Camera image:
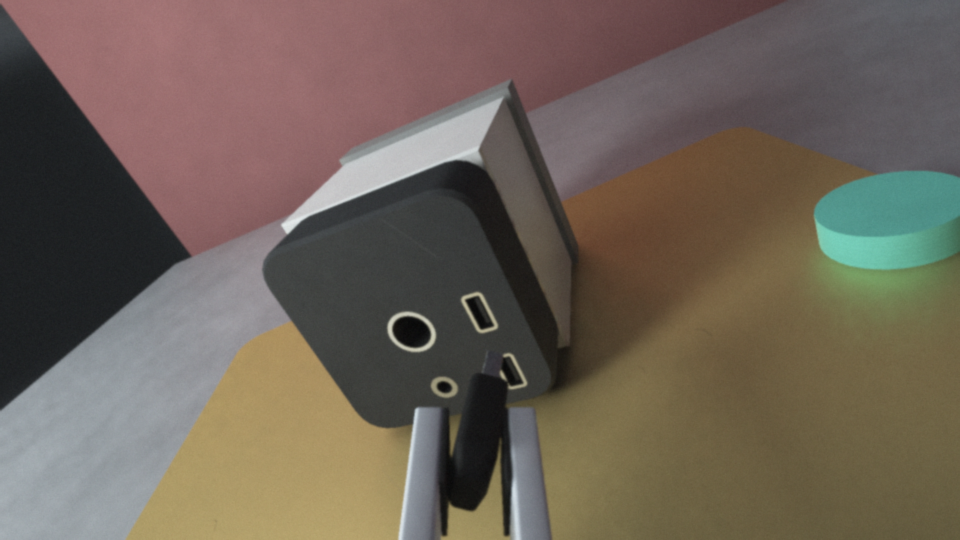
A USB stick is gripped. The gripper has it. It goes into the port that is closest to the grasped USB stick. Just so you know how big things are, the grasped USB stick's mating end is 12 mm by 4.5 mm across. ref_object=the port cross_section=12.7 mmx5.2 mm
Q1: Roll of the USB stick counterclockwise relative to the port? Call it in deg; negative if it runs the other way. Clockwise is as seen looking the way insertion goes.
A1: -34.4
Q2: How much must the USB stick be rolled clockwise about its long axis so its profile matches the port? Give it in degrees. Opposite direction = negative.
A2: -34.4
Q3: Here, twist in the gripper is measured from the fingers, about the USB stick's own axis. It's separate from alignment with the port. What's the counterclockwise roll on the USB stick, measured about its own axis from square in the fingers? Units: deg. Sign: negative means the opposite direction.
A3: -9.9
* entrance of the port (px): [479, 313]
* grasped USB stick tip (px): [491, 368]
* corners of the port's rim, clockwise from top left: [463, 299], [478, 294], [495, 326], [480, 330]
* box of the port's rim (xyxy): [463, 294, 495, 330]
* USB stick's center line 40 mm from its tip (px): [466, 492]
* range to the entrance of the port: 17.1 cm
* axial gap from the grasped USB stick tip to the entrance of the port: 24.7 mm
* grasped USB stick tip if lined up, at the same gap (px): [466, 364]
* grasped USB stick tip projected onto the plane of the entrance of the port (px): [502, 315]
